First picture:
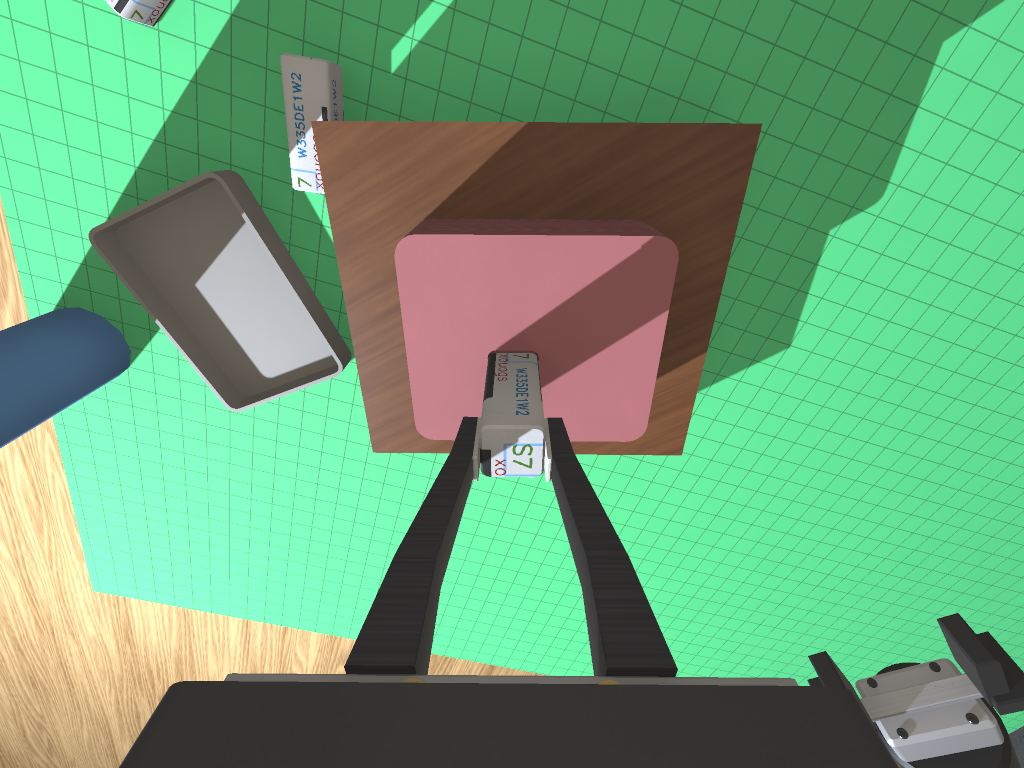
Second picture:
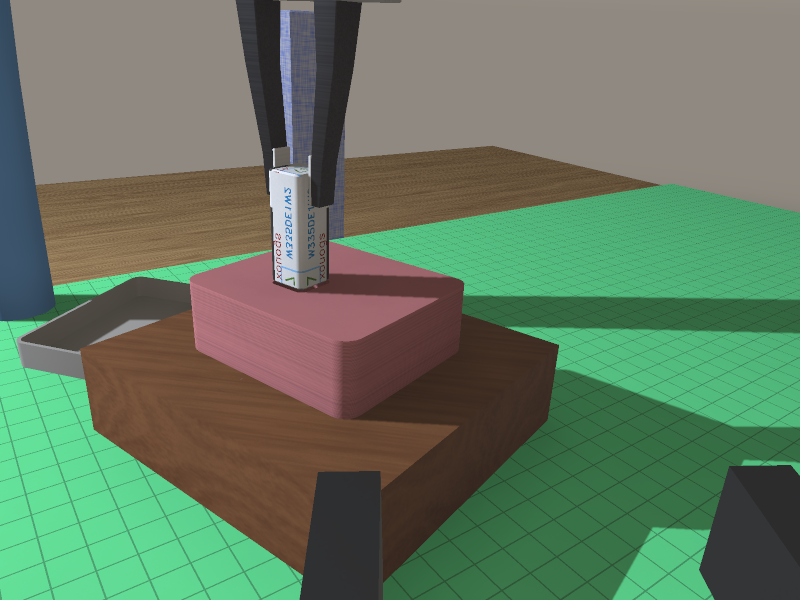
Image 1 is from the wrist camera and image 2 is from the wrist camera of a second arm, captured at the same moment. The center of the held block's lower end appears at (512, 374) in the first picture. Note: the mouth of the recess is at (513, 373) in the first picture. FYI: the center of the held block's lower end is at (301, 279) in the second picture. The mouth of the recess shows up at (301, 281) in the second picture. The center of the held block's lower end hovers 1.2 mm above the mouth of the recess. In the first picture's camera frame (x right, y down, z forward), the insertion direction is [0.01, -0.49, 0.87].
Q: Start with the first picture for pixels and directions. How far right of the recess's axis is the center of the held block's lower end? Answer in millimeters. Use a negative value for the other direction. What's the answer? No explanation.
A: -0.1
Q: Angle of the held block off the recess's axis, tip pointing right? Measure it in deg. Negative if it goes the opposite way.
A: 0
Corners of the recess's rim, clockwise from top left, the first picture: (487, 350), (539, 350), (537, 394), (488, 394)
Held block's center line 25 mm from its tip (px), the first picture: (512, 403)
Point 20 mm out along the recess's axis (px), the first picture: (512, 395)
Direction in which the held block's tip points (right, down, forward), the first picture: [0.01, -0.49, 0.87]
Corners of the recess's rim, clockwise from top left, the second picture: (269, 282), (301, 271), (332, 281), (301, 293)
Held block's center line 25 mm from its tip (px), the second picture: (300, 233)
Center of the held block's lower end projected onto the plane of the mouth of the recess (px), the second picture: (301, 281)
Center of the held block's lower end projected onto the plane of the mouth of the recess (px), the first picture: (512, 373)
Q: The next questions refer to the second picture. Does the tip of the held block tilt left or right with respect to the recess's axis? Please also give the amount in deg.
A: 0°
